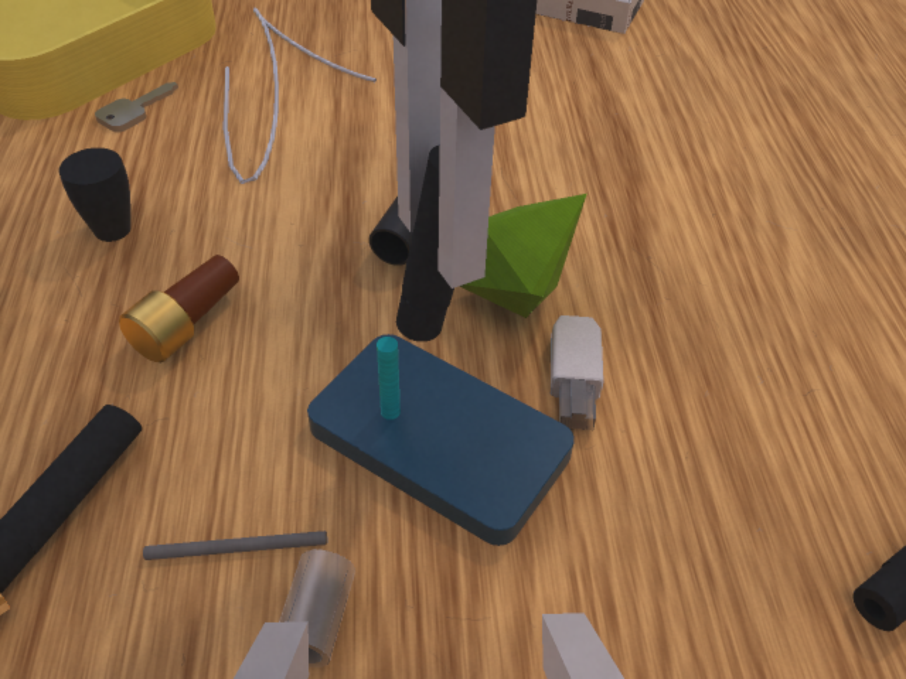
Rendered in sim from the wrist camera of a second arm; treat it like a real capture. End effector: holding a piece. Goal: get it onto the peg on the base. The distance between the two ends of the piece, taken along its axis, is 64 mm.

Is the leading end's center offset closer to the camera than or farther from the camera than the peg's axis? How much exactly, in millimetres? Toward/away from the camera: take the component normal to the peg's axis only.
Farther, 4.3 mm
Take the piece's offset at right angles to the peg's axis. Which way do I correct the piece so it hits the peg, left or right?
left
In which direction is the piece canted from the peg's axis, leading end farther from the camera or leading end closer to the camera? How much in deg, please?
Farther, 3.9°
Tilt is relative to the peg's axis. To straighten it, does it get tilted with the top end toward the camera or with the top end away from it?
Top away
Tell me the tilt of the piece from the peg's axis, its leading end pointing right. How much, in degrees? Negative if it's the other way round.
-8.9
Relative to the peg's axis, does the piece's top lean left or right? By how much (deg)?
Right, 8.9°
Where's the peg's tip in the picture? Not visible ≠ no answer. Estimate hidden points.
(387, 344)
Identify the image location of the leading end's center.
(419, 324)
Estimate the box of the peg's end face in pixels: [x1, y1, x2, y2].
[376, 336, 397, 352]
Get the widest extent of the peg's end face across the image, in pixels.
21 px
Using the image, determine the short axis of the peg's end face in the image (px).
16 px
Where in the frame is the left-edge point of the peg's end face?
(376, 344)
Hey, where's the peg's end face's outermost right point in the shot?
(397, 344)
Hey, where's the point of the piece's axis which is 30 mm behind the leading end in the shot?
(435, 256)
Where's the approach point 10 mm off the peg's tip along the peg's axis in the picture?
(386, 321)
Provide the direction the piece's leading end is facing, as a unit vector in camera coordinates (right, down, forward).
[-0.18, 0.61, 0.77]
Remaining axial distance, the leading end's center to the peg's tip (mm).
4.1 mm
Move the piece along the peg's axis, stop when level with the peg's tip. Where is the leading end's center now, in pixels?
(419, 333)
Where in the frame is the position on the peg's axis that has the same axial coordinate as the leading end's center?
(386, 335)
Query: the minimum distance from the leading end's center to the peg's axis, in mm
10.7 mm
